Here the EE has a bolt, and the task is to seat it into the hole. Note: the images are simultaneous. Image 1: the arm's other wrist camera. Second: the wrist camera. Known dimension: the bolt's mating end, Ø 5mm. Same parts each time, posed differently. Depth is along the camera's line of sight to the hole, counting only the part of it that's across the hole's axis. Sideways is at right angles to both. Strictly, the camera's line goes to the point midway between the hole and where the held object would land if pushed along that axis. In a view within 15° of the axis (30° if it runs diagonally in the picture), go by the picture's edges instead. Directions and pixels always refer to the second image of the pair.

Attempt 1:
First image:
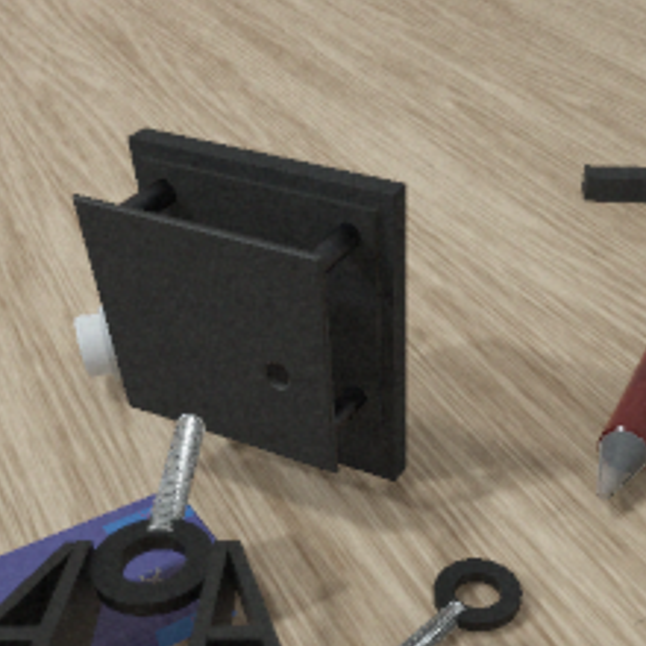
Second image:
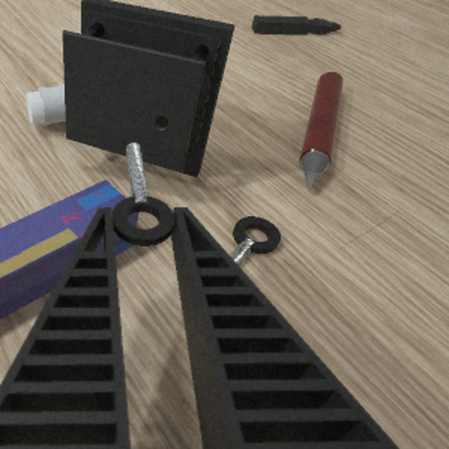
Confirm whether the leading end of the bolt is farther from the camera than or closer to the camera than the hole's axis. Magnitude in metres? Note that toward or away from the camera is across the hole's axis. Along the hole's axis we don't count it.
Closer, 0.0031 m

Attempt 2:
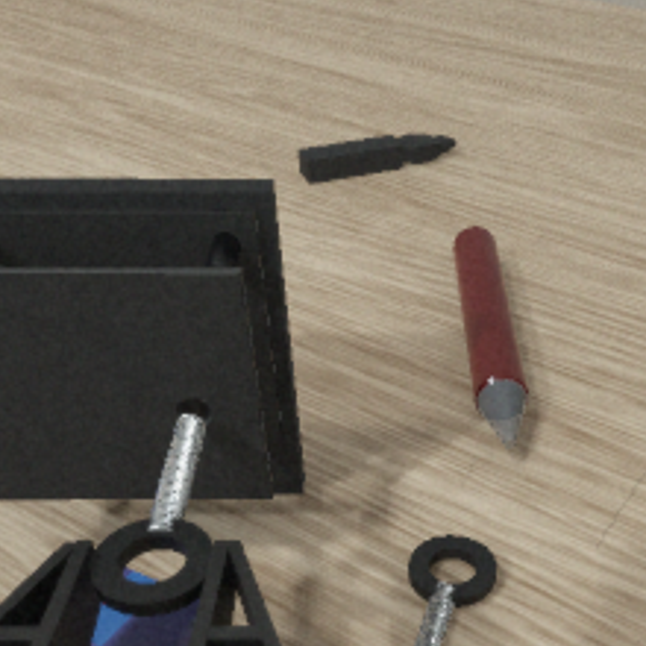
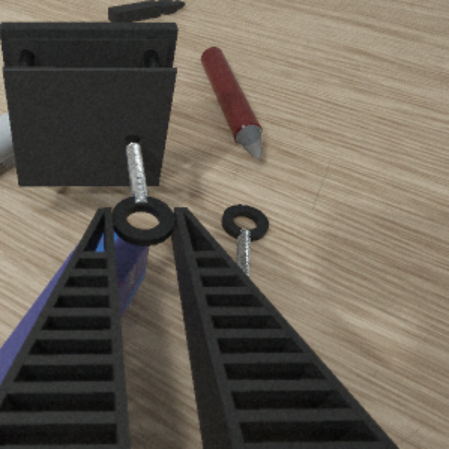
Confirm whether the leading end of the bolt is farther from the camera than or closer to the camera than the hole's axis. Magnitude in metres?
0.0000 m
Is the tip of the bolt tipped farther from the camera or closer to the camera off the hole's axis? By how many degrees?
0.0°
